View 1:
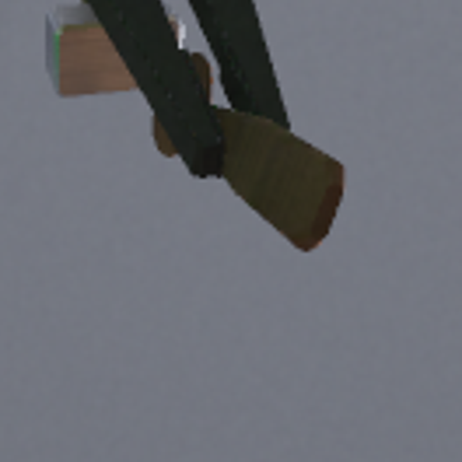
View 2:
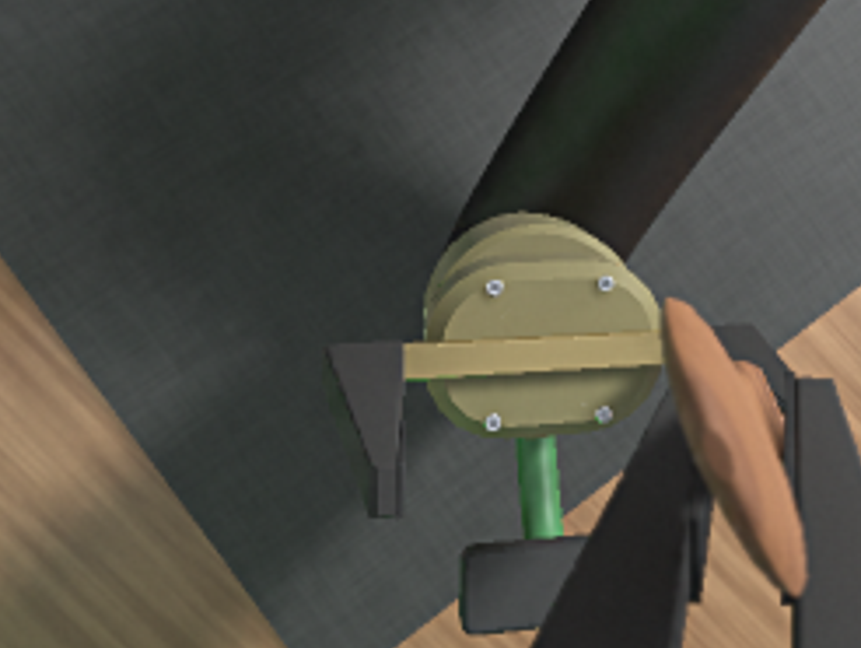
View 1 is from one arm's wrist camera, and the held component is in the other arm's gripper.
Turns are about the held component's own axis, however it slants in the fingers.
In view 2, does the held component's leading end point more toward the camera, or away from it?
away

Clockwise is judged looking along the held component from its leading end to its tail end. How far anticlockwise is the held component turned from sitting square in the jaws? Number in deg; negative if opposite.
-26
